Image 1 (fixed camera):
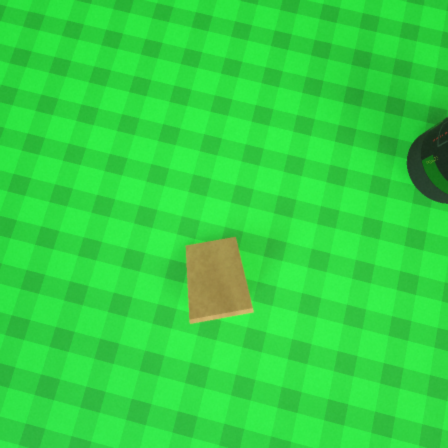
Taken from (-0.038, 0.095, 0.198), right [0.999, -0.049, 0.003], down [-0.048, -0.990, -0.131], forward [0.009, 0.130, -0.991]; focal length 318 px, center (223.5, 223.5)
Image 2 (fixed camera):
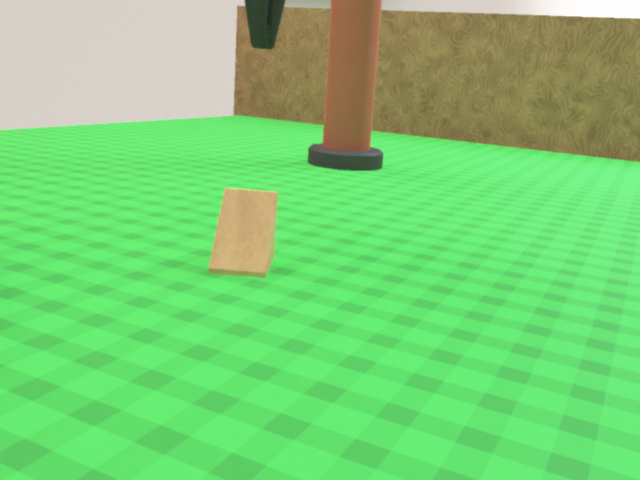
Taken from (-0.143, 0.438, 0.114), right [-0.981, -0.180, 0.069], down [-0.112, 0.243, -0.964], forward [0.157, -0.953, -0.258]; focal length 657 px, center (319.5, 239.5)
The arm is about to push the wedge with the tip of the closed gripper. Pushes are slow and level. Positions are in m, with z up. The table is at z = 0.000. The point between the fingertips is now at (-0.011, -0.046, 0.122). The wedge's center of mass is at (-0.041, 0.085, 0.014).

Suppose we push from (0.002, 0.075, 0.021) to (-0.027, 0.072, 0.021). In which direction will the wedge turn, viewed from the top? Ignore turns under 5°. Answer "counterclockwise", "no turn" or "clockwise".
clockwise
